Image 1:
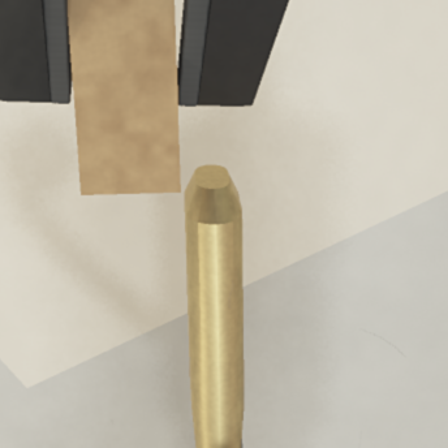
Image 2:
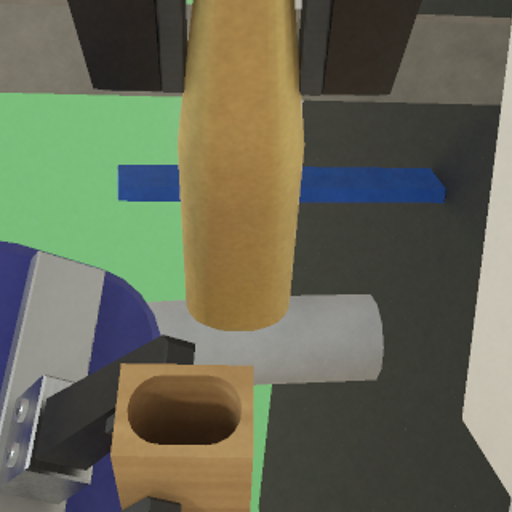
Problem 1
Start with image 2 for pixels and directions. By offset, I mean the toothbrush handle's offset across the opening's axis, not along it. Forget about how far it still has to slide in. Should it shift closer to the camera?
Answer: Yes
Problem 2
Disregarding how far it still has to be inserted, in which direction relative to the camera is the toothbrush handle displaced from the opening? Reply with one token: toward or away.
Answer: away
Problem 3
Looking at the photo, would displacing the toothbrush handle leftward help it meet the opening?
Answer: Yes
